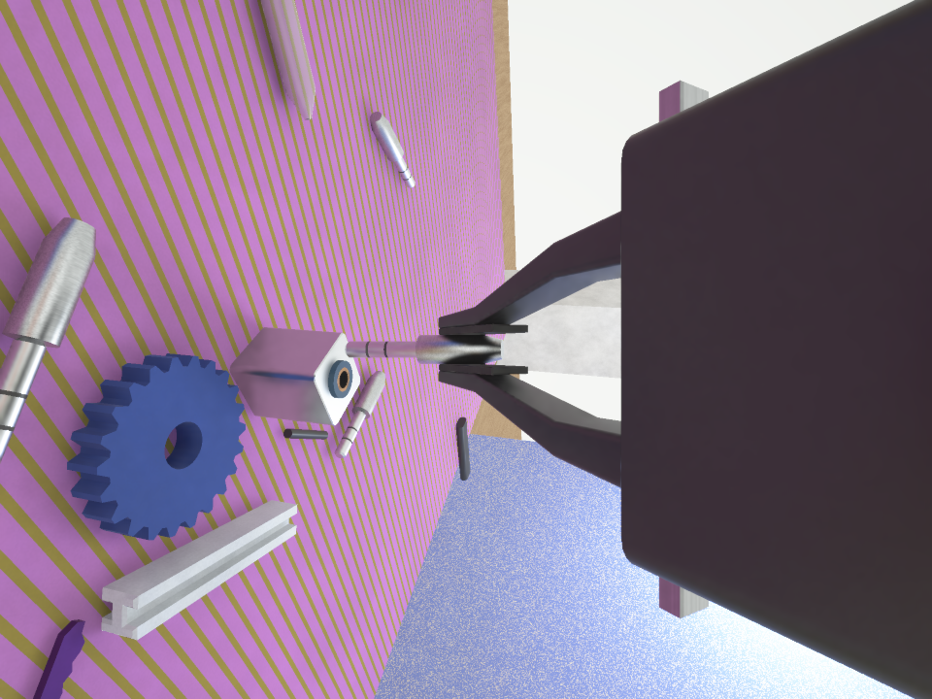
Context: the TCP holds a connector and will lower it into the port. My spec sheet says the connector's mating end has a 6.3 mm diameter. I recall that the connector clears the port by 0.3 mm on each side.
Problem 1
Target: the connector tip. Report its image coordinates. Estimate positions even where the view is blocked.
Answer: [347, 349]

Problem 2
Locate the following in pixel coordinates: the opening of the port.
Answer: [343, 379]

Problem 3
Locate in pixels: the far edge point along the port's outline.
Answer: [347, 379]

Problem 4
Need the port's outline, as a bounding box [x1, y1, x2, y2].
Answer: [339, 370, 347, 388]

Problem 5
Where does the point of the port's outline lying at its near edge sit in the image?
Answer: [339, 379]

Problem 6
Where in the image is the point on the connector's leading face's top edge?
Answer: [347, 343]

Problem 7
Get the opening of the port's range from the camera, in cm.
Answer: 20.3 cm

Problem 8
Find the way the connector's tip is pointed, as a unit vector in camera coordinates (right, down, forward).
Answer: [-0.97, 0.00, 0.24]

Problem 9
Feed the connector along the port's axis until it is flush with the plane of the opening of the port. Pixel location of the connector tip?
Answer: [344, 349]

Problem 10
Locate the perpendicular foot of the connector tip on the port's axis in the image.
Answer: [347, 379]

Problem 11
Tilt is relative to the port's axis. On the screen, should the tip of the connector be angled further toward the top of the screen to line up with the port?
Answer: Yes

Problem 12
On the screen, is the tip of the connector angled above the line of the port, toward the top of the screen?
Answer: No

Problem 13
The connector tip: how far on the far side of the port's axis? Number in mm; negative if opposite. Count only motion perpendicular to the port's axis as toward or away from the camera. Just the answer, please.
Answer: -2.0

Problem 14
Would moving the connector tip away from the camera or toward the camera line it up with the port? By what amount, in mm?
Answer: away, 2.0 mm
